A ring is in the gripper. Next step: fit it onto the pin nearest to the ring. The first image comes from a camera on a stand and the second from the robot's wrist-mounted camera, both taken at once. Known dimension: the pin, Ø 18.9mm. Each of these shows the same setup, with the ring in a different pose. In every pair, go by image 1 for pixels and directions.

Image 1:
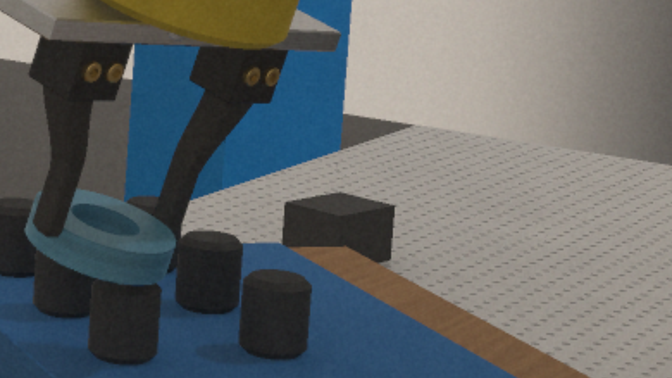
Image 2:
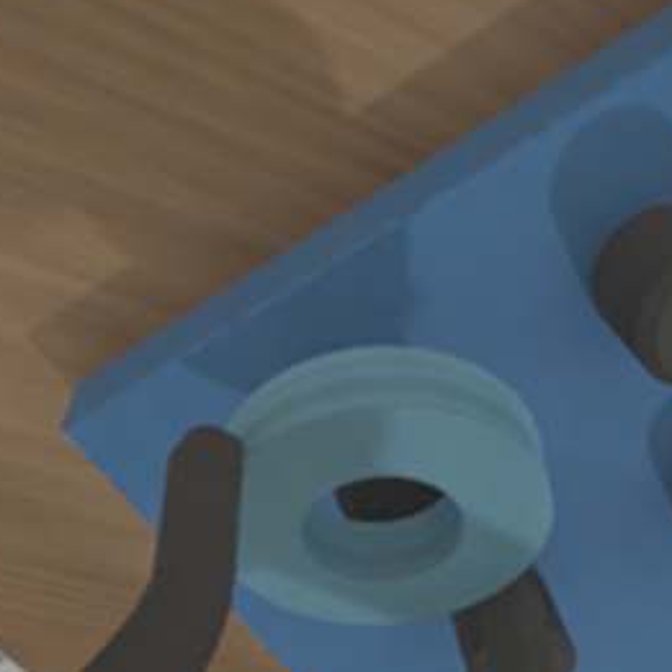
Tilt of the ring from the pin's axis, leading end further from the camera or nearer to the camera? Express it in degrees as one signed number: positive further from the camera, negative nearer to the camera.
6

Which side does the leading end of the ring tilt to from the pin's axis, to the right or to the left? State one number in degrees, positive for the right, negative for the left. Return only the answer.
-14

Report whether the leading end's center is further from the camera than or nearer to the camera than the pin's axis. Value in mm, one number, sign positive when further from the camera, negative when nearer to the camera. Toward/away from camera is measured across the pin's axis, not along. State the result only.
-4

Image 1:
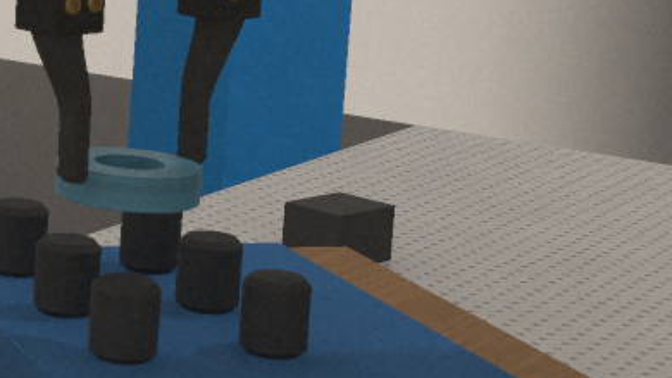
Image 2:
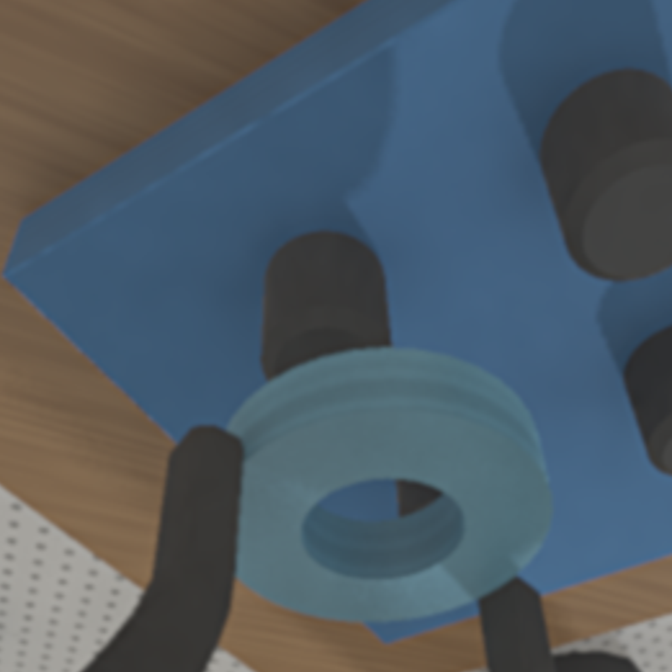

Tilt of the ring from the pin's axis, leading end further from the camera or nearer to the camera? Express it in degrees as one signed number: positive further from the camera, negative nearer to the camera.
0

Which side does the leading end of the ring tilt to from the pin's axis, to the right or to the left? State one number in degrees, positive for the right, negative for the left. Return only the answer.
-1

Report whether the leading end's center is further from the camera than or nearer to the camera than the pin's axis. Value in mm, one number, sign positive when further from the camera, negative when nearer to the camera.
6

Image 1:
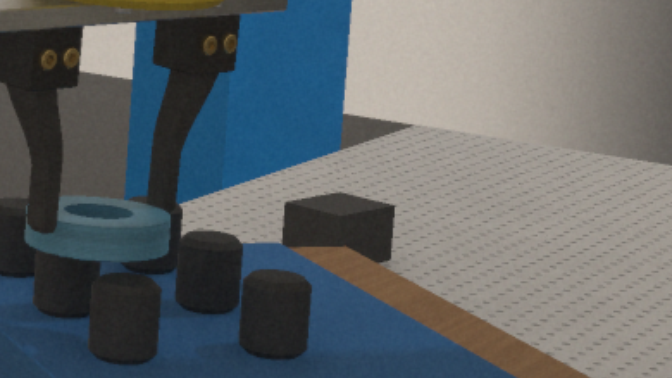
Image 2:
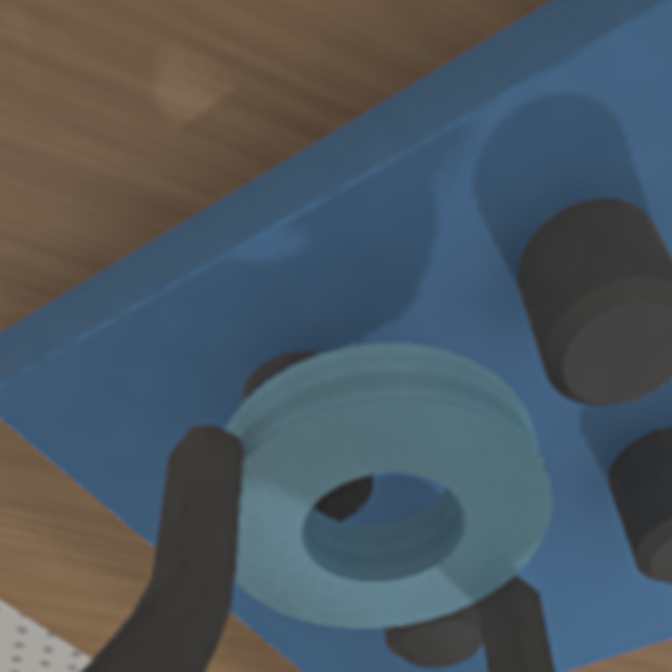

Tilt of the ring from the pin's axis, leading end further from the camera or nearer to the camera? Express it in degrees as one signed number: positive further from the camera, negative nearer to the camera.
-1

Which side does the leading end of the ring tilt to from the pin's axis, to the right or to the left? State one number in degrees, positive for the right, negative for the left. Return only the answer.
0

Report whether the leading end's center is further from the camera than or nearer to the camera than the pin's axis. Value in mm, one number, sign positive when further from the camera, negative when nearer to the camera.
10

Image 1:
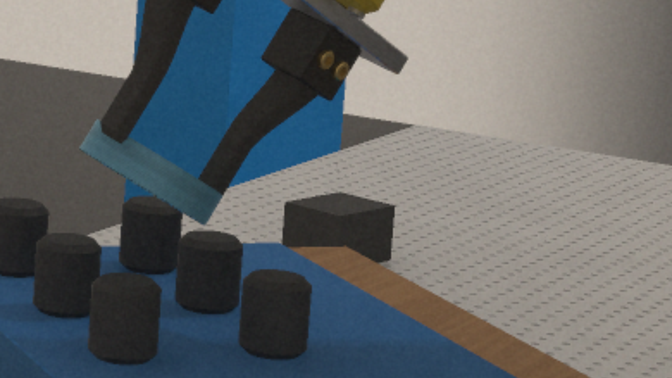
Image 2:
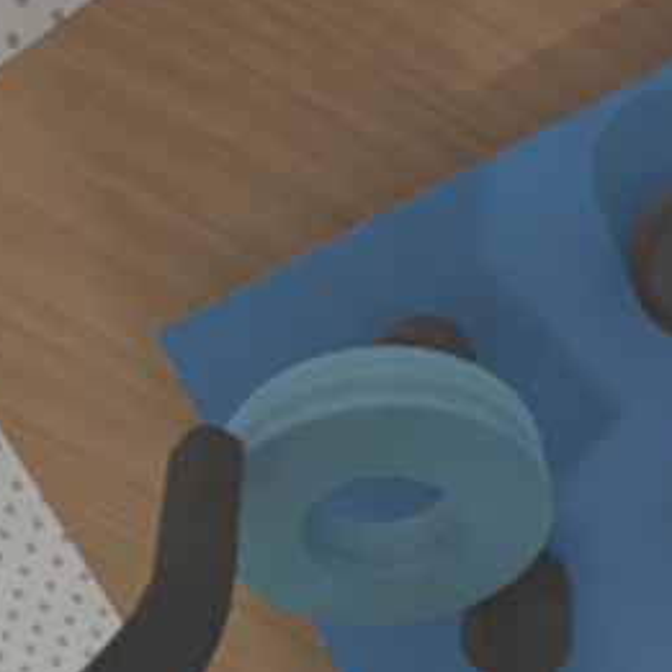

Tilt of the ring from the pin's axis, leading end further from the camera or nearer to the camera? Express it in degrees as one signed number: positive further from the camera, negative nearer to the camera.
-13

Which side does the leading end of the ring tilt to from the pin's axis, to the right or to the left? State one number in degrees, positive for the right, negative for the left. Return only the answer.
-27

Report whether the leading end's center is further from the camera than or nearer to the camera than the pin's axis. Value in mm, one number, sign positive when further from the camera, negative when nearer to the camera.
1

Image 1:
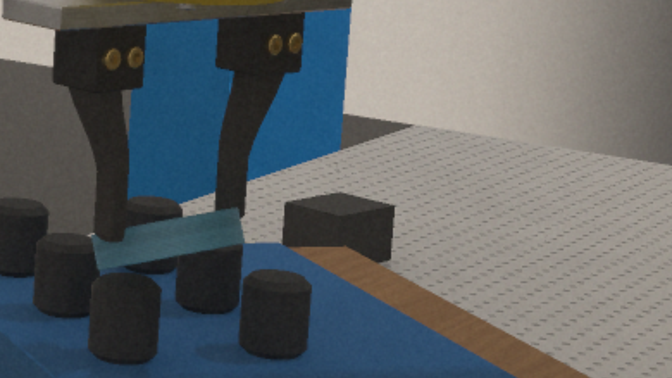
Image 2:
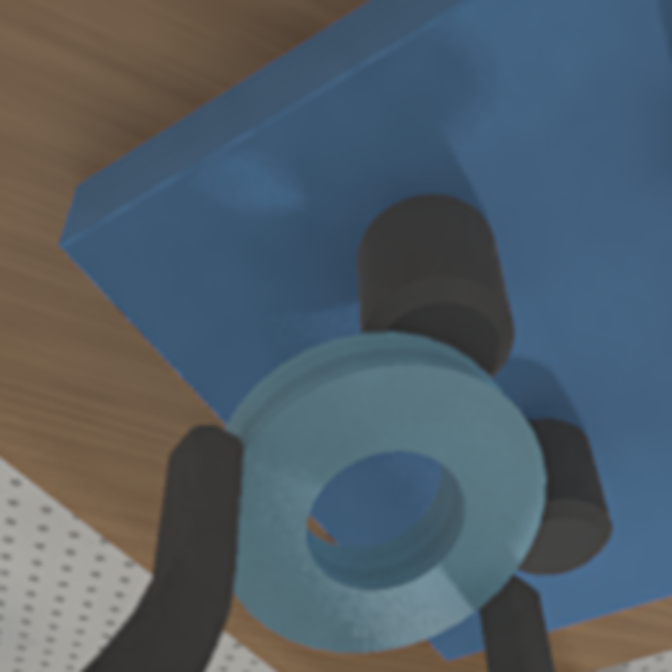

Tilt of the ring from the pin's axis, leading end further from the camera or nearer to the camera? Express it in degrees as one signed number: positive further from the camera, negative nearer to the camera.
-14

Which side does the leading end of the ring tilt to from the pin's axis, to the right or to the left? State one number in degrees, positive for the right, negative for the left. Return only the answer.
15

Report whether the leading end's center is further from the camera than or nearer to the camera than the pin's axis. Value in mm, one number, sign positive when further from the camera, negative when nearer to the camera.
-10
